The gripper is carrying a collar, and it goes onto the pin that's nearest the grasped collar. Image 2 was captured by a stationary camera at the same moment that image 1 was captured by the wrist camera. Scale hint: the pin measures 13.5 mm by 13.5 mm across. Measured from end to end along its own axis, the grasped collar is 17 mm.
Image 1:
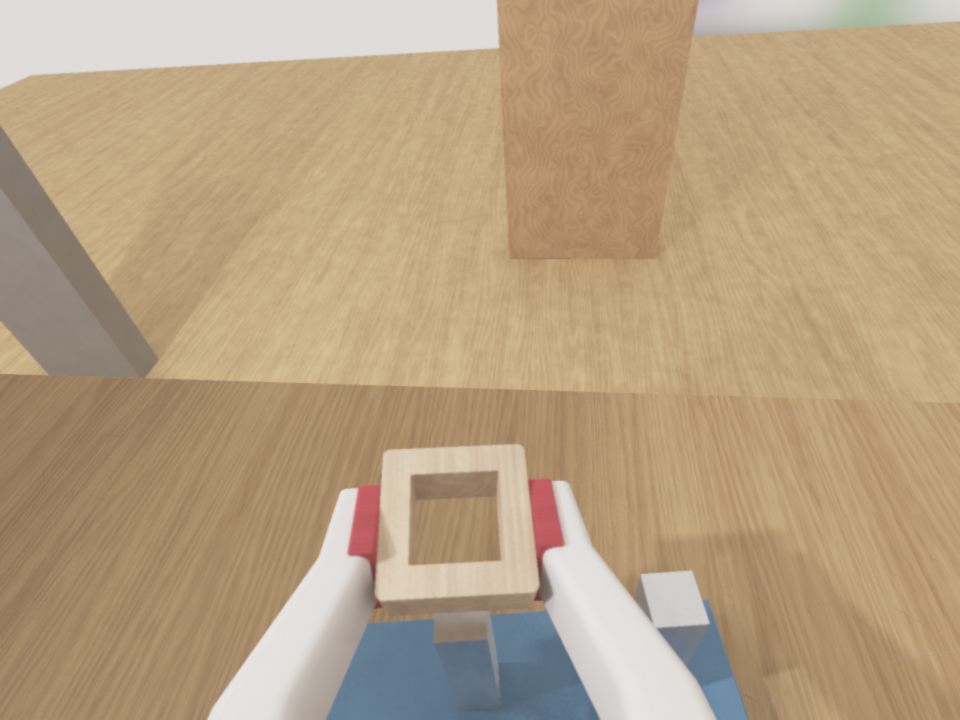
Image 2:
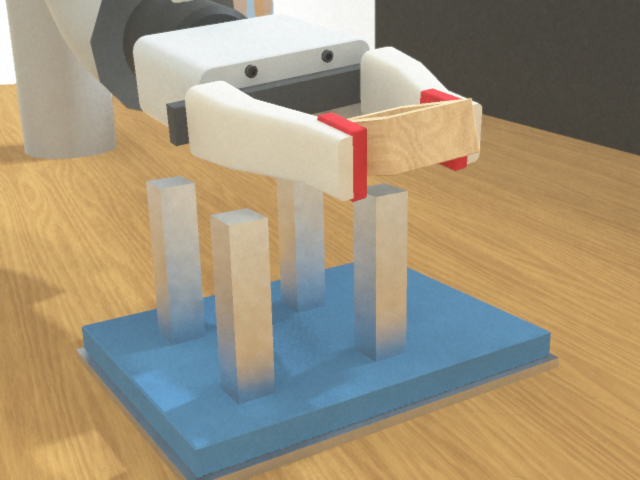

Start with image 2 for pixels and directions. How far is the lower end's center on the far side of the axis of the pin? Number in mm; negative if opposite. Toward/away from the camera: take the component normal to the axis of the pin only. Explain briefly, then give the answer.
Image 2: lower end at (404, 163), pin at (380, 189)
Image 1: lower end at (457, 538), pin at (460, 613)
Let g be the gap along the axis, d the offset away from image 2's camera, and s the offset to the right in image 2
s ≈ 8.1 mm
In image 2 it looks 8.5 mm out along the axis: 0.97 g + 0.25 d = 8.5
In image 1 it looks 4.2 mm across the axis (right is positive): -0.78 d - 0.63 s = 4.2
Solving: g = 11.8 mm, d = -11.9 mm
Answer: -11.9

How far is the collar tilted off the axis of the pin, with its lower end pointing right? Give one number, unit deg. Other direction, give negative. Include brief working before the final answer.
Lower end at (404, 163)
10 mm back along its center line: (399, 133)
If it were straight, that would be at (404, 133)
The difference has a component of 5.4 px left
At about 3.09 px/mm, that's 5.4 / 3.09 = 1.7 mm
Its top leans asin(1.7 / 10) = 10° that way, so its lower end points right
Answer: +10

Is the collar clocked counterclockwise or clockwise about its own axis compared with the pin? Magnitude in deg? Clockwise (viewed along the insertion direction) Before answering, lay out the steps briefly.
Across its lower end, its midline runs from (359, 175) to (446, 152)
Matched to the pin, that would run from (359, 175) to (446, 152)
So it's rolled about 0°
Answer: 0 degrees

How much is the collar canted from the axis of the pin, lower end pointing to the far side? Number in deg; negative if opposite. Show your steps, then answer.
Lower end at (404, 163)
10 mm back along its center line: (399, 133)
If it were straight, that would be at (404, 133)
The difference has a component of 0.6 px to the far side
At about 0.59 px/mm, that's 0.6 / 0.59 = 1.0 mm
Its top leans asin(1.0 / 10) = 6° that way, so its lower end points to the near side
Answer: -6
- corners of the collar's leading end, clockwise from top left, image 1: (391, 477), (519, 471), (533, 608), (385, 616)
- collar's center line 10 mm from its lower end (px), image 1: (456, 525)
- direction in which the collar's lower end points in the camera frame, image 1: [-0.01, 0.59, 0.81]
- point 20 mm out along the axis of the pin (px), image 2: (380, 132)
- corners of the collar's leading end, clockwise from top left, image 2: (330, 175), (413, 153), (482, 151), (393, 176)
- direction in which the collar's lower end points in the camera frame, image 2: [0.19, 0.96, 0.19]
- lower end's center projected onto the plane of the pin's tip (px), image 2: (404, 199)
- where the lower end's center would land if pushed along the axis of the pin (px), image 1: (462, 559)

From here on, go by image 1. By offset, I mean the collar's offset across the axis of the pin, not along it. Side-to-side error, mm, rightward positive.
3.8 mm

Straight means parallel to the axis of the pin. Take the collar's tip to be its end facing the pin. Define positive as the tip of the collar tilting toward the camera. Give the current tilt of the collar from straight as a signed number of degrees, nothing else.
-12

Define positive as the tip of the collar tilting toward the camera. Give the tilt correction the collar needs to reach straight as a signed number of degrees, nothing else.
12

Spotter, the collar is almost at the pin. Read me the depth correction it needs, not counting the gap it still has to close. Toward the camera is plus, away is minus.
+13.9 mm

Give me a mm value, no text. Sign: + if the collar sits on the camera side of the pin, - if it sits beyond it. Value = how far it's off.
-13.9
